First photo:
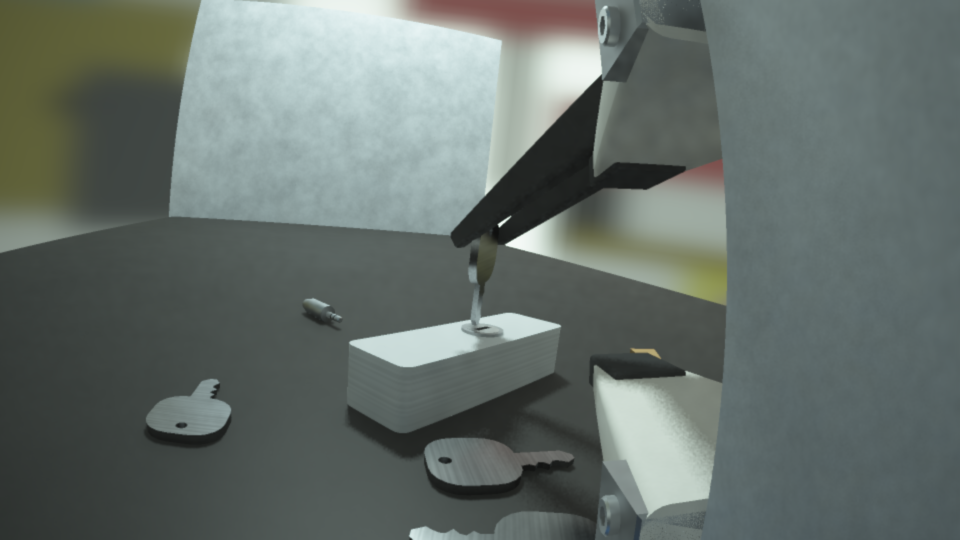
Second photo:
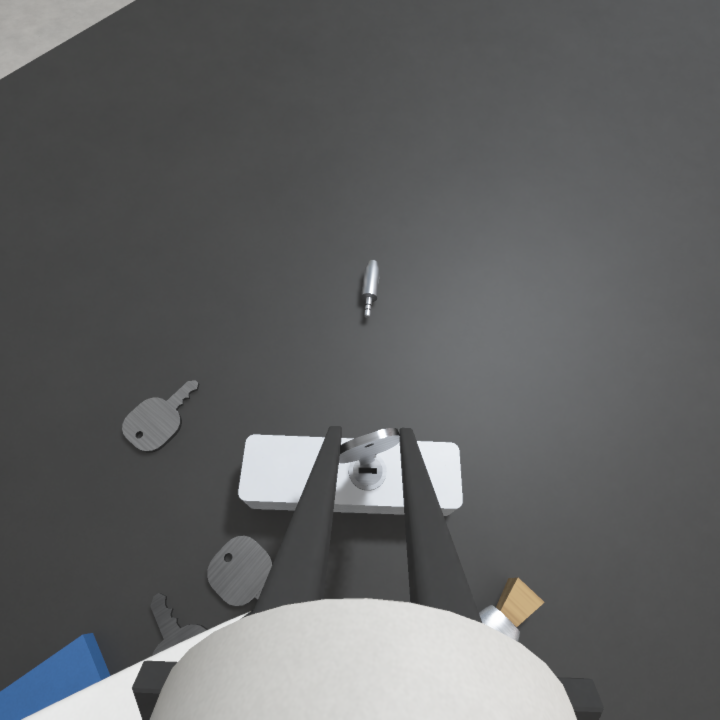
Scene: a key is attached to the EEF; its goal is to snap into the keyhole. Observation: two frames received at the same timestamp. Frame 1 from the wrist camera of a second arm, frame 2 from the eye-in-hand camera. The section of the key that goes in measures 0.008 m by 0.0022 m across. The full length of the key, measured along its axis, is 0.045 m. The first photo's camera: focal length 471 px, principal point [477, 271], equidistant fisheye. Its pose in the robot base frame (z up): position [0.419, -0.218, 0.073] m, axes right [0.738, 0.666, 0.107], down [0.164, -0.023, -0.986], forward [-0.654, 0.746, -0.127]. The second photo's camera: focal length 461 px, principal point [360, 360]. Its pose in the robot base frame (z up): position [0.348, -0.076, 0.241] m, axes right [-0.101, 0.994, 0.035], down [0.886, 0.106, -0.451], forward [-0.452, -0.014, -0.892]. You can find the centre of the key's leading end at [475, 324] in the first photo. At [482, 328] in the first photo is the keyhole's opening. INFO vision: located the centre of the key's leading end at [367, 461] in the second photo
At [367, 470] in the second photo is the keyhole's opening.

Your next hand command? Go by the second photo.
Tilt the key's back end 3° right and 3° up in the image, pivoting on its leading end. Twist it 20° clockwise, as seen from its back end. Move the key 4.1 mm down in the image. Then guide it straight in.

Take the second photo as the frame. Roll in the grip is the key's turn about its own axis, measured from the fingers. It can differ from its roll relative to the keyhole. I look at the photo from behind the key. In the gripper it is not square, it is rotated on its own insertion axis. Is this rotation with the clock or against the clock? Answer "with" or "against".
against

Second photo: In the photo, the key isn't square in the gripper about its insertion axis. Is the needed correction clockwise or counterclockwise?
Clockwise
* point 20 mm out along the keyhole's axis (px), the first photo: [487, 281]
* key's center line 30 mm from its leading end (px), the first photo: [484, 255]
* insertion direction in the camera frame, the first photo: [-0.11, 0.99, 0.13]
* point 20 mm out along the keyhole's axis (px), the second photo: [370, 459]
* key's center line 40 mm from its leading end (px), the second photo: [367, 441]
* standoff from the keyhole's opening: 0.8 mm
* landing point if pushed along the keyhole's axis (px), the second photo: [367, 462]
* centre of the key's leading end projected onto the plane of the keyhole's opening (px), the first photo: [474, 326]
